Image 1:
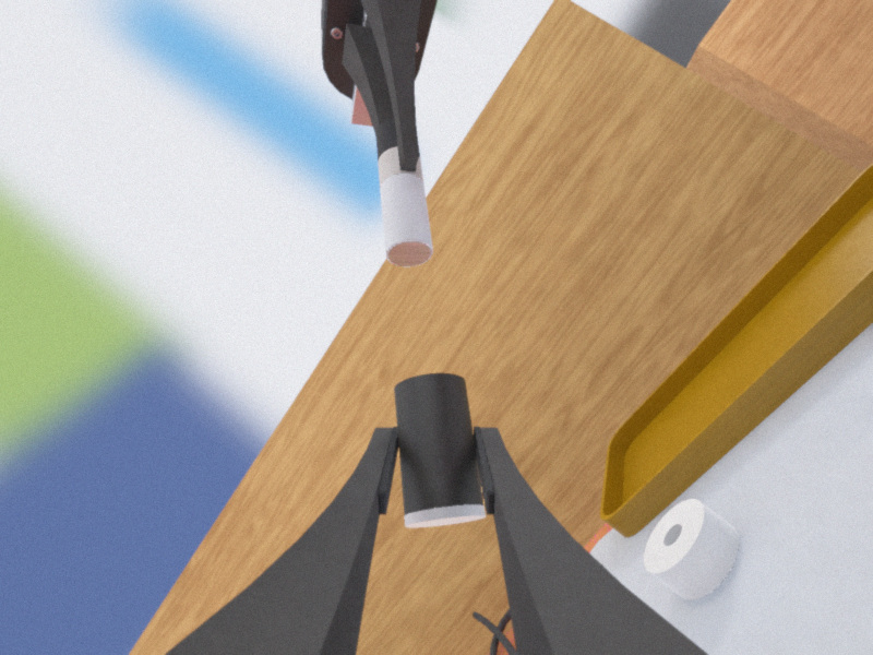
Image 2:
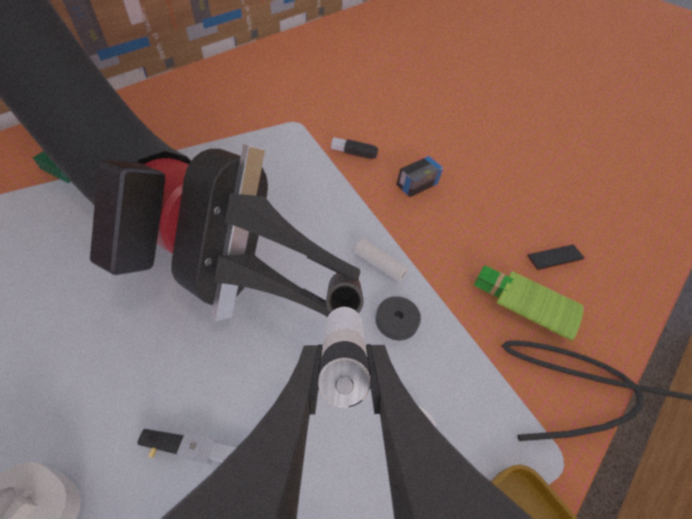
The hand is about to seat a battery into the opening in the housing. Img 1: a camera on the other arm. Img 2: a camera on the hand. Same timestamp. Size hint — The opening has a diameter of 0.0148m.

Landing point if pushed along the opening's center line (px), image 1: (423,385)
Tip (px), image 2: (344,324)
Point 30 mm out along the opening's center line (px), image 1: (418,289)
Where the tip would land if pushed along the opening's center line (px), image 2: (344,297)
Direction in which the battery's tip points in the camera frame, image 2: [-0.01, -0.16, 0.99]
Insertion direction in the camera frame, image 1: [0.11, 0.89, -0.44]
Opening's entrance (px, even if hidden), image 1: (430,386)
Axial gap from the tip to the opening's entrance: 41.9 mm
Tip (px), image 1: (409,254)

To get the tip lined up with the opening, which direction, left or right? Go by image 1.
Right
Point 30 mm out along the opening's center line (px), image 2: (345,319)
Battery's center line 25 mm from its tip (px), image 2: (344,348)

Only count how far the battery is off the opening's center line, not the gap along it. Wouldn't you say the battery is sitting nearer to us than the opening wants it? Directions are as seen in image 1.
Yes

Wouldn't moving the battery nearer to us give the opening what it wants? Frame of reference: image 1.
No
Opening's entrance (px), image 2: (344,301)
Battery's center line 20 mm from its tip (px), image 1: (403,202)

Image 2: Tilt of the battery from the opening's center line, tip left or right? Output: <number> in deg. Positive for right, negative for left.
0
